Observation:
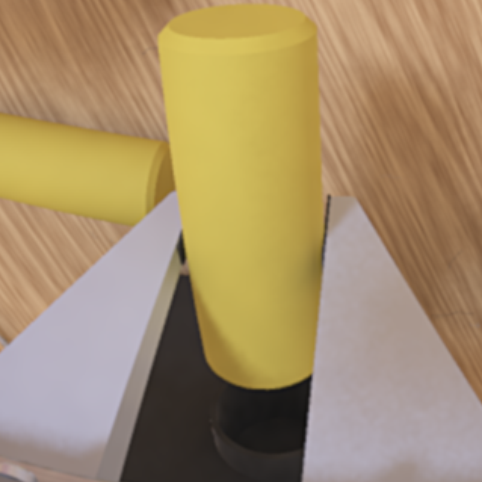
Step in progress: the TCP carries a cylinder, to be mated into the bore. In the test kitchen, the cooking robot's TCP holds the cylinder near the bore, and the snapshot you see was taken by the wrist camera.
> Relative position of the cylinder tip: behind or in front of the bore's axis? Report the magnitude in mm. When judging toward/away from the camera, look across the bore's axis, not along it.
behind, 1 mm
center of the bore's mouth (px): (275,407)
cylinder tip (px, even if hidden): (267,350)
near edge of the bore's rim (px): (282,453)
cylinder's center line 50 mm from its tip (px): (242,105)
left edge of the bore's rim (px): (216,412)
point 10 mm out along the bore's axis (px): (271,375)
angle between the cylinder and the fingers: 100°
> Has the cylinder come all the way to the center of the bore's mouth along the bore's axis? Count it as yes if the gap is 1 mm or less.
no
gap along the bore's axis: 16 mm
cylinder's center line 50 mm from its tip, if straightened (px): (242,105)
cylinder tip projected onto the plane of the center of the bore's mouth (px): (274,402)
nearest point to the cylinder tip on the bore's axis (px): (268,355)
